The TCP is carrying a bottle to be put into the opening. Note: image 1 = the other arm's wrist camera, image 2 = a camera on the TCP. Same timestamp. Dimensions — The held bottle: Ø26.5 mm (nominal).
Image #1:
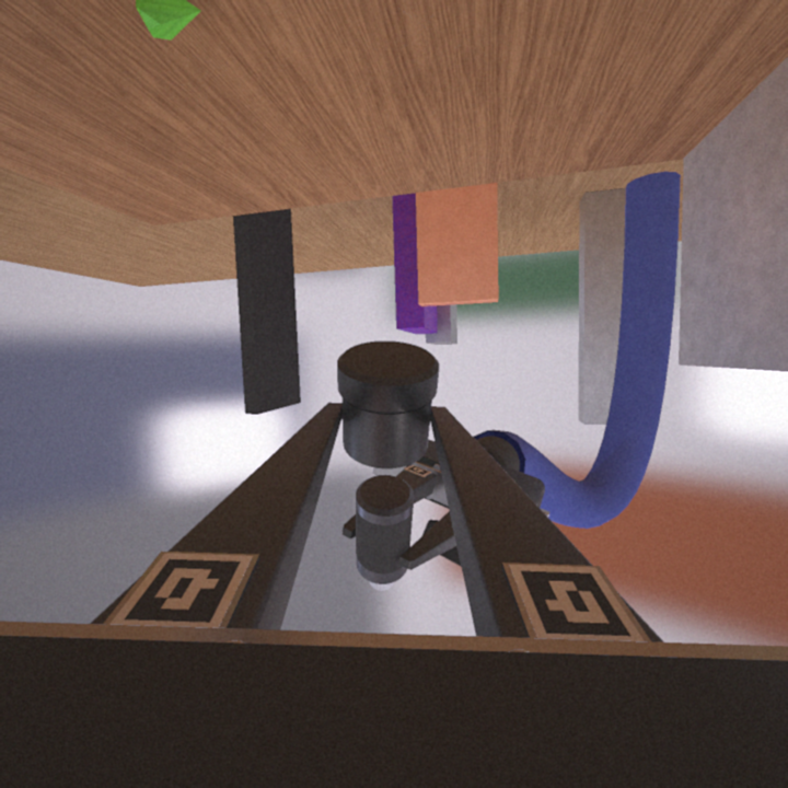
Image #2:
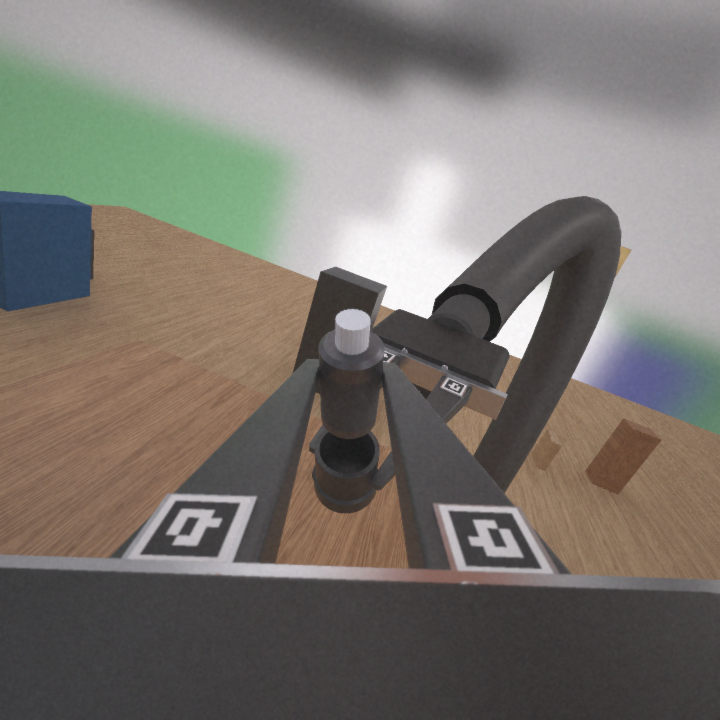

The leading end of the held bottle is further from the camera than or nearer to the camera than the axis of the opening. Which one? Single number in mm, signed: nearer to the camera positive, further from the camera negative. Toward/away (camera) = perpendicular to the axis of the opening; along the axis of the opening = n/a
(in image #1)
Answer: -1.1
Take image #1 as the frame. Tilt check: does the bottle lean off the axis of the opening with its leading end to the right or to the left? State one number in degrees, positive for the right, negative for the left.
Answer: 0
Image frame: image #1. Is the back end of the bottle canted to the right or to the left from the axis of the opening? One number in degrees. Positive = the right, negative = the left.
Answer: 0
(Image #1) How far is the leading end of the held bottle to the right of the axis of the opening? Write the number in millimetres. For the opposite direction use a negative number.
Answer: 0.6
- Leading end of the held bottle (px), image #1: (385, 491)
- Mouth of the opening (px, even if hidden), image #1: (385, 442)
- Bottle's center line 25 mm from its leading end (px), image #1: (383, 531)
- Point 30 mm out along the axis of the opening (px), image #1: (383, 496)
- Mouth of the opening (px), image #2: (347, 448)
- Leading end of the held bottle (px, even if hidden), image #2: (348, 418)
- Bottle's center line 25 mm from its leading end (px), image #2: (350, 383)
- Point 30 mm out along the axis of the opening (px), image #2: (348, 413)
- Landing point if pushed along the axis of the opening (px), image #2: (347, 450)
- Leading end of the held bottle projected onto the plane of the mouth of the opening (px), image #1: (387, 440)
